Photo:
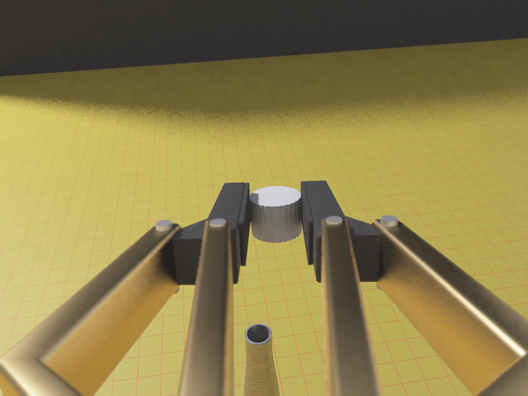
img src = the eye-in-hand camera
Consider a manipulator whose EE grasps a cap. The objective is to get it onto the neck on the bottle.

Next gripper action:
Swing the cap's tail end 8.9 degrees to the near side, pivoting on its leading end. Shift the cap 8.9 mm left and 4.7 mm to the near side. Then slide it straight on.

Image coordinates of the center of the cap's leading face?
[276, 230]

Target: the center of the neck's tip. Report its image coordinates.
[258, 333]

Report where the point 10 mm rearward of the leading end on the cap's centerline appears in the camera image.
[275, 206]

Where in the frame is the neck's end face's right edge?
[271, 333]

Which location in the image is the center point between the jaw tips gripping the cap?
[275, 200]

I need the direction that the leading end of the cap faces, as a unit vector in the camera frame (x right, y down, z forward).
[0.05, 0.92, 0.39]

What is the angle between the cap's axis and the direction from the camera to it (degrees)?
62.7 degrees

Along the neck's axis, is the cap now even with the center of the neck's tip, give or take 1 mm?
no

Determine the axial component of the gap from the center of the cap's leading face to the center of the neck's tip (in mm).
50.2 mm

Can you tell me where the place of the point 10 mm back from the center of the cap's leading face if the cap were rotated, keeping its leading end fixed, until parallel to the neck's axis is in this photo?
[276, 208]

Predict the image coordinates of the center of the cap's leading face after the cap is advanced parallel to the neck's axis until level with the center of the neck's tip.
[278, 324]
